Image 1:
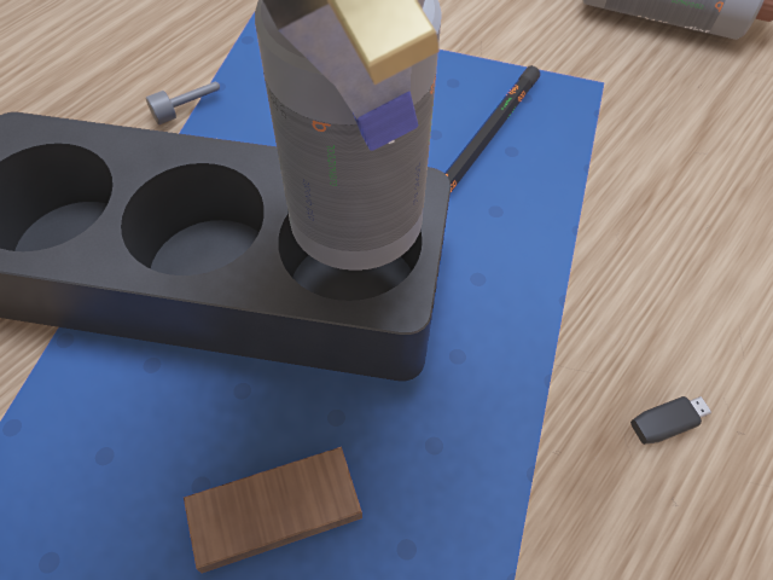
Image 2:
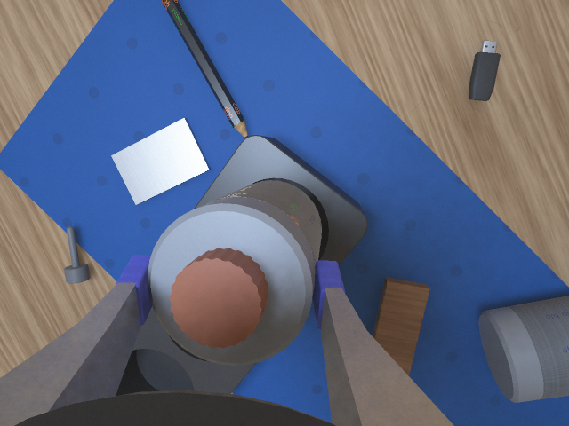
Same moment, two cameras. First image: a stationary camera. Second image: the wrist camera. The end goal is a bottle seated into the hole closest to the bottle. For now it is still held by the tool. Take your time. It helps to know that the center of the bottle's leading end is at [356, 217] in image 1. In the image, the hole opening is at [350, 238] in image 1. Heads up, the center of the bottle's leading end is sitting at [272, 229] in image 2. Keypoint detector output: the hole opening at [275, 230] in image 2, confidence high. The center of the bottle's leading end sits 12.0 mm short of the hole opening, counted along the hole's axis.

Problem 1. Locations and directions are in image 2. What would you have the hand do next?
Move the bottle 3 mm down in the image. Then slide it straight in.
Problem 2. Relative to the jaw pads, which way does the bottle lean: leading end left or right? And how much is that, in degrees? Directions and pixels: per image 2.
Right, 9.0°
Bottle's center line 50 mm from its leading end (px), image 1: [352, 126]
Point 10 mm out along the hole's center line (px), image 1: [349, 224]
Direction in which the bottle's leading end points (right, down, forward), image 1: [-0.01, 0.52, 0.85]
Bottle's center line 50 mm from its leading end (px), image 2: [254, 252]
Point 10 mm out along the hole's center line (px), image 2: [273, 234]
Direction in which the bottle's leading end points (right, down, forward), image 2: [0.14, -0.17, 0.98]
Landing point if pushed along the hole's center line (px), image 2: [275, 225]
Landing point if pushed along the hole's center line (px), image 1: [357, 235]
